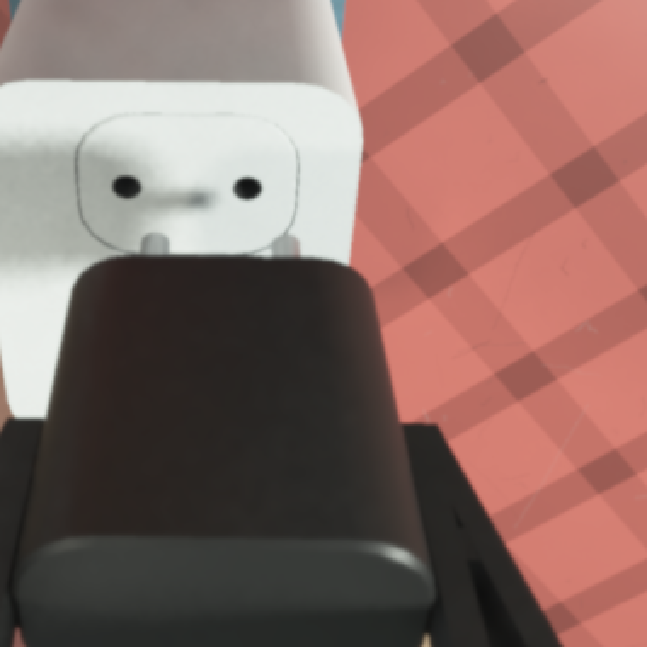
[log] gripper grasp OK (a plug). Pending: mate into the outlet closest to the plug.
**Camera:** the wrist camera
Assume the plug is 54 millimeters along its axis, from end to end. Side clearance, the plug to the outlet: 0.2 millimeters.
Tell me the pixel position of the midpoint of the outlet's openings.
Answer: (187, 187)
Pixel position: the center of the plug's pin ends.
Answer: (220, 242)
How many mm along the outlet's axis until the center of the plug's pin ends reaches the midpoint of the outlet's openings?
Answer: 11.6 mm
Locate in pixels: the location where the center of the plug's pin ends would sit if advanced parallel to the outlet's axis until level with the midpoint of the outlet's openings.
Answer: (220, 192)
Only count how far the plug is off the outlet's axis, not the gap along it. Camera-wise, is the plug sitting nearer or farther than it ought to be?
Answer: farther
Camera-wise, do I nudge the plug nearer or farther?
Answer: nearer
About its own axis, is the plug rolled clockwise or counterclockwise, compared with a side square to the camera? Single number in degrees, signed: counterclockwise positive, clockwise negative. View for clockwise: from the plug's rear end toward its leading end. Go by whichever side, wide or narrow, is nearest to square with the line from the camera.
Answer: -1
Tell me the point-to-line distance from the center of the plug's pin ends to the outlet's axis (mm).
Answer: 5.3
